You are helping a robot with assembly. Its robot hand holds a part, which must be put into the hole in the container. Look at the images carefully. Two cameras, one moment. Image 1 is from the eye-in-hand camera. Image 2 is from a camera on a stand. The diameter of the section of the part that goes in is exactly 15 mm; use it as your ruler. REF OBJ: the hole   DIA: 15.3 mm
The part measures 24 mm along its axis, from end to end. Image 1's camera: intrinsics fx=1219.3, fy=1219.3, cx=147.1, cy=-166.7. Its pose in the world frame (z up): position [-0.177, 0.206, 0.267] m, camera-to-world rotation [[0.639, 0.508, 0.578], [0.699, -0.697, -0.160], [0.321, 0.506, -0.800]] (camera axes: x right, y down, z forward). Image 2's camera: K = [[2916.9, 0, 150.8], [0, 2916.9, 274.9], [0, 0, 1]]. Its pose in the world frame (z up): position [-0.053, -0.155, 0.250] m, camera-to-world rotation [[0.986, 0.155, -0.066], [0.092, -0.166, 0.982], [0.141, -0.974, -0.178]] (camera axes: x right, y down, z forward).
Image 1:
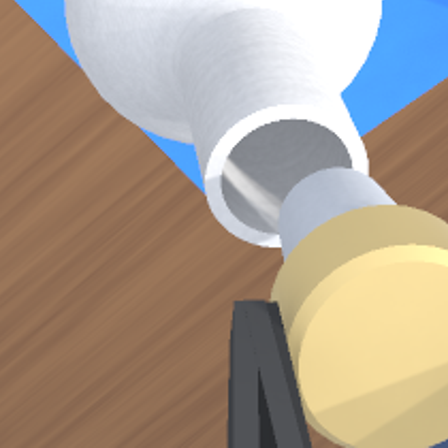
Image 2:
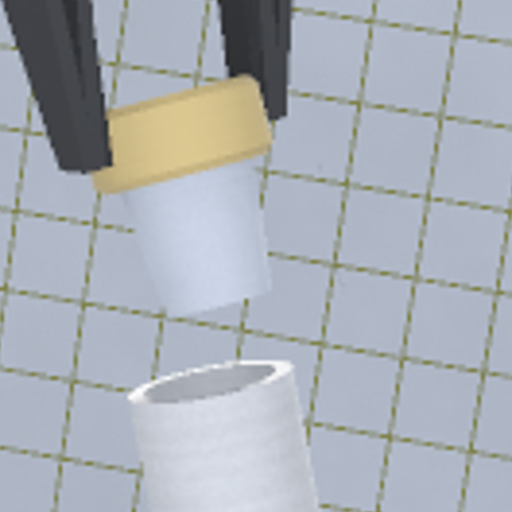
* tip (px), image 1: (334, 220)
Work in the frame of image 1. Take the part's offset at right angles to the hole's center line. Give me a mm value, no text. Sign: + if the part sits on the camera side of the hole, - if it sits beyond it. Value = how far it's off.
-1
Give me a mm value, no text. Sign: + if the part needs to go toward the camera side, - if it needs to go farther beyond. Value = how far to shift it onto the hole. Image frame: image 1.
1
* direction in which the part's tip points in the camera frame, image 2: [0.25, 0.97, 0.05]
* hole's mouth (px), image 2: (209, 381)
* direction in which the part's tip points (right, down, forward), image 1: [-0.10, -0.20, 0.97]
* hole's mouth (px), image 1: (287, 177)
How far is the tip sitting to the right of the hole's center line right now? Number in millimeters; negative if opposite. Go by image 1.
3
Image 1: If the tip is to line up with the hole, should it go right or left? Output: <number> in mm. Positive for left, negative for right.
3
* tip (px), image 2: (219, 303)
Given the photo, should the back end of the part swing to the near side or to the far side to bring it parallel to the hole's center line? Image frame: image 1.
far side
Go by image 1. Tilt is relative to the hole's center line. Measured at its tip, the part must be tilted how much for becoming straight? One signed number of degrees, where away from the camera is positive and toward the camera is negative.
-6.1°
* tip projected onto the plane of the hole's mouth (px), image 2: (233, 373)
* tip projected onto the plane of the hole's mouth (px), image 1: (317, 176)
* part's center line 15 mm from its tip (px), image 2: (186, 175)
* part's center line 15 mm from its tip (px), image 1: (373, 299)
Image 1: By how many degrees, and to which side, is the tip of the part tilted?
2.9° to the left
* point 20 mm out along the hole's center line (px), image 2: (176, 209)
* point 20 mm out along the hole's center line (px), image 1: (327, 294)
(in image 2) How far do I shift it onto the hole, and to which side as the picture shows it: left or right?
3 mm to the left
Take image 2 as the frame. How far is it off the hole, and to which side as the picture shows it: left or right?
3 mm to the right
